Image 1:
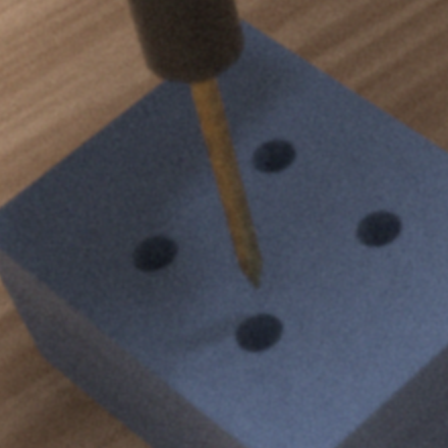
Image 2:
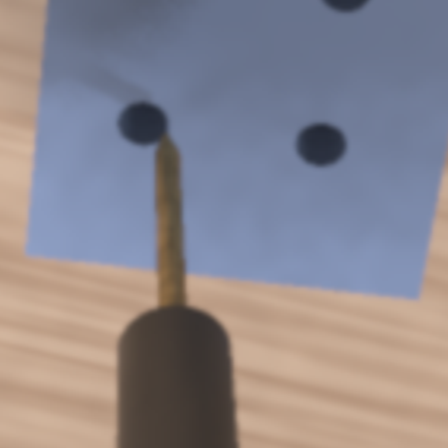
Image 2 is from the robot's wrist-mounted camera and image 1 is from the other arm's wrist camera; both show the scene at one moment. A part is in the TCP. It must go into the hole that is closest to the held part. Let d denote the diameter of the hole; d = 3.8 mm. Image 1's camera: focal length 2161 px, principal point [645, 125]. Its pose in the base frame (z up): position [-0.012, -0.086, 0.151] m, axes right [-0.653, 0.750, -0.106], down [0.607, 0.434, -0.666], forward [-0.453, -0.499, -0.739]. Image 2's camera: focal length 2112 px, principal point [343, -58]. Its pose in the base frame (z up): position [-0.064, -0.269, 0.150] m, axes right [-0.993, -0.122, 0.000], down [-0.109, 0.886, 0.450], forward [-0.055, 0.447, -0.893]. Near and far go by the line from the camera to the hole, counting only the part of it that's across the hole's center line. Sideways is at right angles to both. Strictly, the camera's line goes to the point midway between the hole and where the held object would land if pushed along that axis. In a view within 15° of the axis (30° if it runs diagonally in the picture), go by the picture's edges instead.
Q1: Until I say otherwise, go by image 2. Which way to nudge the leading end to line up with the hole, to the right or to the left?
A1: left
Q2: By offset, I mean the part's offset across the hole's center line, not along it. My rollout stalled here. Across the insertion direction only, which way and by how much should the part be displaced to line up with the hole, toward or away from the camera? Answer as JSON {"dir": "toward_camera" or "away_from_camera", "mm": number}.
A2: {"dir": "away_from_camera", "mm": 1.3}
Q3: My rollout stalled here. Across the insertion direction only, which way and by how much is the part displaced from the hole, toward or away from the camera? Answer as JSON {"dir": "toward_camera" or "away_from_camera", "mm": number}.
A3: {"dir": "toward_camera", "mm": 1.3}
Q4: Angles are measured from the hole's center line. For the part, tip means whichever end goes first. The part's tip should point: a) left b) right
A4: b
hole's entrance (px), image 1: [259, 332]
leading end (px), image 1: [257, 288]
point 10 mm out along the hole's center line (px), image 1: [227, 253]
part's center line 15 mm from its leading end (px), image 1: [221, 151]
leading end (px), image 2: [166, 133]
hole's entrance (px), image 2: [143, 124]
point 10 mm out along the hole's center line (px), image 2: [130, 200]
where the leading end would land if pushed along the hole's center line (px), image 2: [169, 112]
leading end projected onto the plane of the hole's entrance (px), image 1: [265, 310]
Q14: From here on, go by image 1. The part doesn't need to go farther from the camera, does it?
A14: No, it doesn't.
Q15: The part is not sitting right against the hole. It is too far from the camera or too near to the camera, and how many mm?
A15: Too far from the camera, by 1.9 mm.
